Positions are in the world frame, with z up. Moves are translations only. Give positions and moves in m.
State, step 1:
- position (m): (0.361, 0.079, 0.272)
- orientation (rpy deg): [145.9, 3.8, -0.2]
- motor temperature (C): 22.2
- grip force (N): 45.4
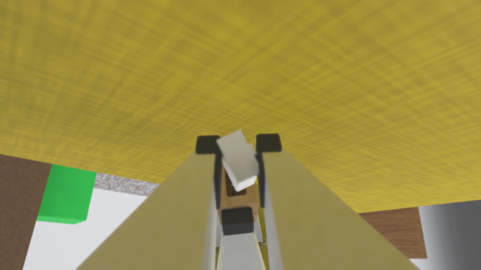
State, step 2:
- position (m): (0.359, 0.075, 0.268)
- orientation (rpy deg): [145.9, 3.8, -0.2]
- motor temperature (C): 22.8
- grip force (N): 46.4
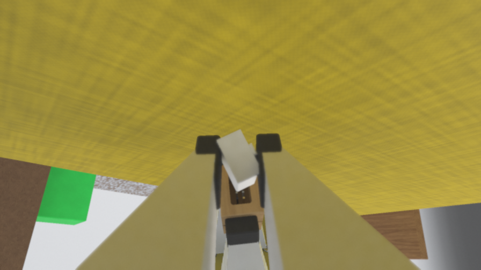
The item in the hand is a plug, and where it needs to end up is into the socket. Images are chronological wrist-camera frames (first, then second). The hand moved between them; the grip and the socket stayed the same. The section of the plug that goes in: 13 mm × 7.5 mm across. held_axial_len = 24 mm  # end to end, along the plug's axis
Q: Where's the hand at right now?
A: (0.359, 0.075, 0.268)

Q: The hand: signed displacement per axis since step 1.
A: (-0.002, -0.004, -0.004)
